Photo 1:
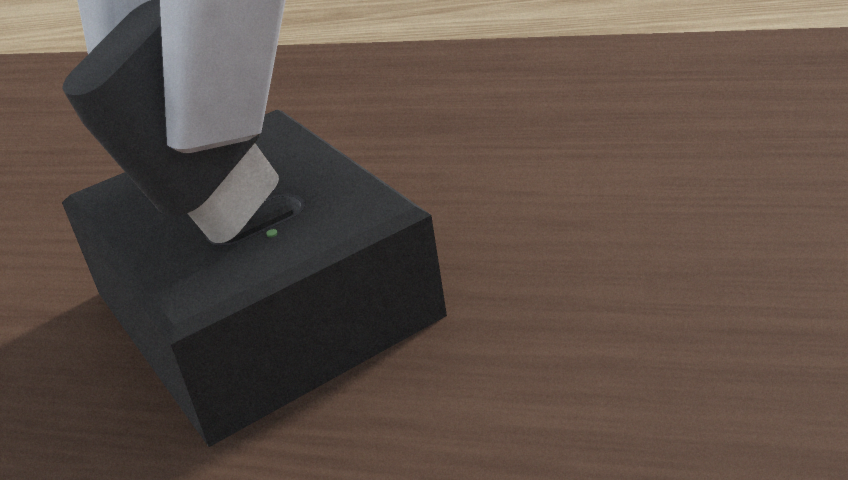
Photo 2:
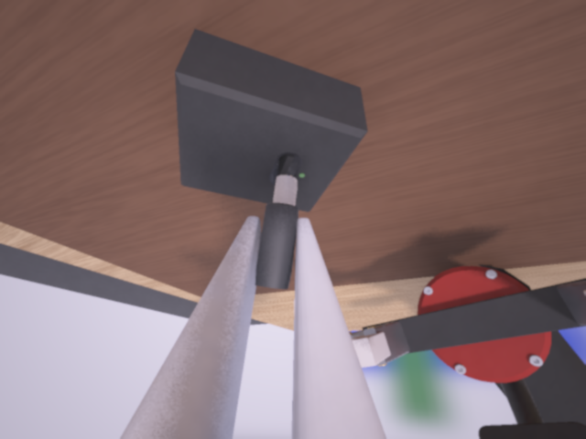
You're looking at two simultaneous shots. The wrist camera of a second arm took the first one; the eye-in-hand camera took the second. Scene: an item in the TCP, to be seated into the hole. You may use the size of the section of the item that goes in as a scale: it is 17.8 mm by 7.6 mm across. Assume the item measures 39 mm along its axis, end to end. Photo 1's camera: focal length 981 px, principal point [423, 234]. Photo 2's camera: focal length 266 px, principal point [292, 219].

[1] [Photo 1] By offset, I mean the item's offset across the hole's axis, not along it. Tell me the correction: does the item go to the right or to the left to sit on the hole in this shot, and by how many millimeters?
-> To the right, 1.4 millimeters
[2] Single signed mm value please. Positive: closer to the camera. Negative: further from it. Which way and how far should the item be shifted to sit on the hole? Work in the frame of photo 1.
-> -2.2
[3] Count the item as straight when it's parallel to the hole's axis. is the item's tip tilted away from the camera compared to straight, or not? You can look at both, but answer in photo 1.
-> yes
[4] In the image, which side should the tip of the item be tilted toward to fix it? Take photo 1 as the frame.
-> Left
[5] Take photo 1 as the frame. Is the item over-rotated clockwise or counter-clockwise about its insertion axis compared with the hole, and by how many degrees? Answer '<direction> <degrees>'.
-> counter-clockwise 17.5
